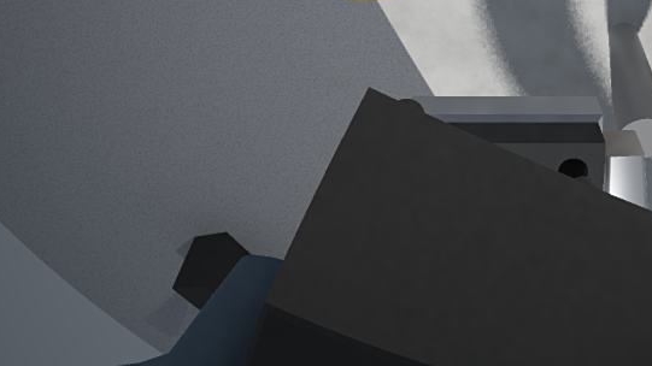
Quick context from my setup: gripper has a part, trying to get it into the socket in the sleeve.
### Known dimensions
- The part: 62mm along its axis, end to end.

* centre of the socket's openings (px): [499, 172]
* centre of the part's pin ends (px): [497, 154]
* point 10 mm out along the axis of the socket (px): [497, 191]
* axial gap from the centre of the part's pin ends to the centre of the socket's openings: 27 mm
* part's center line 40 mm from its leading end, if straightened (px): [480, 294]
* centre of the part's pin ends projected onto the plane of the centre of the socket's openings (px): [503, 106]

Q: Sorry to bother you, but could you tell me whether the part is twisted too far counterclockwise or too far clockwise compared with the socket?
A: Clockwise

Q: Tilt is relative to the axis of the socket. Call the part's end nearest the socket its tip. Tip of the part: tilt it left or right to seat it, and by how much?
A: Right by 7°

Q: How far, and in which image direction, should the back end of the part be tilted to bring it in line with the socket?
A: 7° to the left

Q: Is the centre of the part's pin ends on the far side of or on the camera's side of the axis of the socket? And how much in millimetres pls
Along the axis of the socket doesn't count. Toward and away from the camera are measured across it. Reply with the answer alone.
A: camera's side, 16 mm

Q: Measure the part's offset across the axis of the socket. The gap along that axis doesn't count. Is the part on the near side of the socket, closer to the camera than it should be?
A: Yes

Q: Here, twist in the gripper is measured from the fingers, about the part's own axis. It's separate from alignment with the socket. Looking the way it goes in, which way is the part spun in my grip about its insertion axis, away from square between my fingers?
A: Clockwise

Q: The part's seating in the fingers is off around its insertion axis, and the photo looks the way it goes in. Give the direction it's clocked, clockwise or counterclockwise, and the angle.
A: clockwise, 28°
